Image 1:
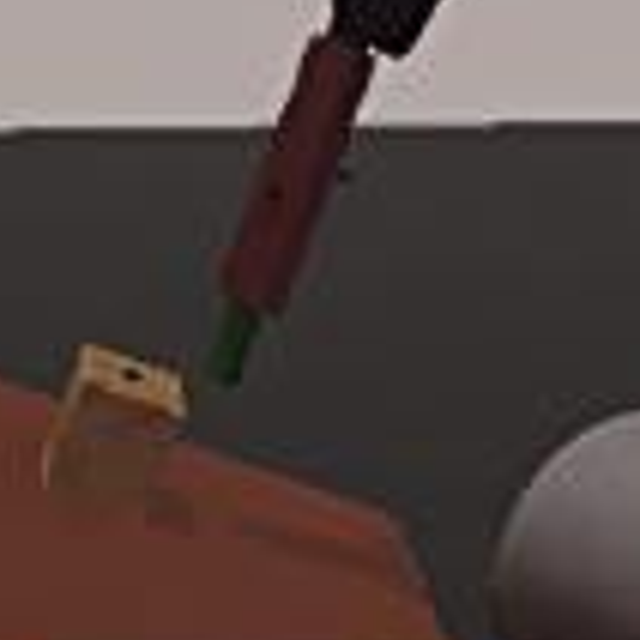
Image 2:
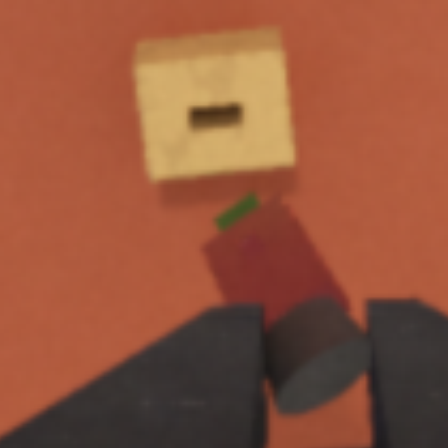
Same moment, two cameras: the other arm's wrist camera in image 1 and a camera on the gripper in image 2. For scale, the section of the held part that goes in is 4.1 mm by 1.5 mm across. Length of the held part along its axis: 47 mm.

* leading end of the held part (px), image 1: (219, 380)
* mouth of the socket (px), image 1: (134, 377)
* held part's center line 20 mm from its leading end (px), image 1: (292, 185)
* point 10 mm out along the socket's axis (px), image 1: (172, 281)
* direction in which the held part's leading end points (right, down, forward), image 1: [-0.36, 0.93, 0.08]
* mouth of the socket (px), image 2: (215, 116)
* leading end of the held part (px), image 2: (237, 212)
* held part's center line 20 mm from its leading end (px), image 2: (269, 272)
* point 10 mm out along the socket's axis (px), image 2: (215, 143)
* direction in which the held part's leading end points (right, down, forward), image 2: [-0.18, -0.34, 0.92]
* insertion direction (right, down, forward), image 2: [-0.07, -0.36, 0.93]
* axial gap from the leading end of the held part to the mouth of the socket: 2.2 mm
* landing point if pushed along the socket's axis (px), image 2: (237, 205)
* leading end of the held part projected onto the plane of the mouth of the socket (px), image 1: (211, 401)
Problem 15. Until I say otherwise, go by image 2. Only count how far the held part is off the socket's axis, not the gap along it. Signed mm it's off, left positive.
-1.6 mm
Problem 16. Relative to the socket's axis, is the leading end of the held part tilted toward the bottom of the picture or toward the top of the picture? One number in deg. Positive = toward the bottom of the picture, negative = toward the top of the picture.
1
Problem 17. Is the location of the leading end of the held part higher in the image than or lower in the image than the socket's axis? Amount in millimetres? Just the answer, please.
lower, 7.7 mm
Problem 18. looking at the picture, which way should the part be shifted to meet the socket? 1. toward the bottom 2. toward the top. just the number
2
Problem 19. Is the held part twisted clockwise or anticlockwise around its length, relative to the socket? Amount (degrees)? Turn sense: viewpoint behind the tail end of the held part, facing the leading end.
anticlockwise, 27°
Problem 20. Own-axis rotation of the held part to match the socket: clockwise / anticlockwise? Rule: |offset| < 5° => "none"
clockwise
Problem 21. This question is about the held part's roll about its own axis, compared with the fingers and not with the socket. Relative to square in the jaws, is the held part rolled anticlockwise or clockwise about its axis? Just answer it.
anticlockwise
